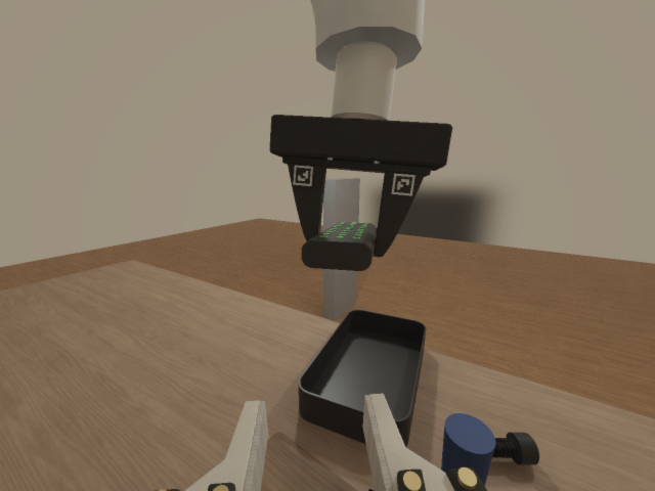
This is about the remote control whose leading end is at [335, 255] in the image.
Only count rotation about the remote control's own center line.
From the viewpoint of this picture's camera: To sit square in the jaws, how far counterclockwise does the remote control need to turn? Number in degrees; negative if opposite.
-5

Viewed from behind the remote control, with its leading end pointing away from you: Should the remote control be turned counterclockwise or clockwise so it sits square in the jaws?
Counterclockwise
